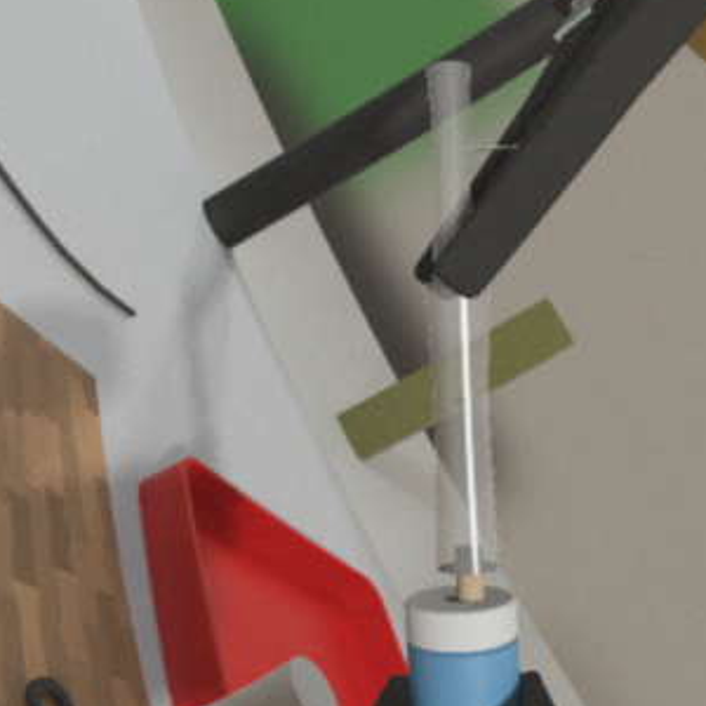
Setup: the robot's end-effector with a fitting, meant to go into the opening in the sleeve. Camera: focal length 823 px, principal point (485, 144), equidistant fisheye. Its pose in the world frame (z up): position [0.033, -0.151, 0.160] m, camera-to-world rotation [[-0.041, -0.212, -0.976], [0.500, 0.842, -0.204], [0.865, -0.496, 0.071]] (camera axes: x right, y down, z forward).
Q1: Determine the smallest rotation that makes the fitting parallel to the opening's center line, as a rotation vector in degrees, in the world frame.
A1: [0, 0, 0]

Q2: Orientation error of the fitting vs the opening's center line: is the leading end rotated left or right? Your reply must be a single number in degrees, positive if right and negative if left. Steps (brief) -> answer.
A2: Leading end at (470, 597)
50 mm back along its center line: (455, 254)
If it were straight, that would be at (454, 254)
The difference has a component of 0.8 px right
At about 6.95 px/mm, that's 0.8 / 6.95 = 0.1 mm
Its back end leans asin(0.1 / 50) = 0° that way
Answer: 0

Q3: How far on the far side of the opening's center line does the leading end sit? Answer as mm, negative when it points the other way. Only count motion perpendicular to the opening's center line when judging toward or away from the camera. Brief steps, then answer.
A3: Leading end at (470, 597), opening at (459, 598)
Gap along the axis ≈ 0.2 mm
Pushed straight in, it lands at (470, 598)
Its miss has a component of 0.7 px closer to the camera
Scale that way ≈ 1.85 px/mm
Offset = 0.7 / 1.85 = 0.4 mm
Answer: -0.4
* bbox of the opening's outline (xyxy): [444, 594, 475, 602]
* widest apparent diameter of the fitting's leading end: 27 px
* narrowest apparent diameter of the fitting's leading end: 7 px
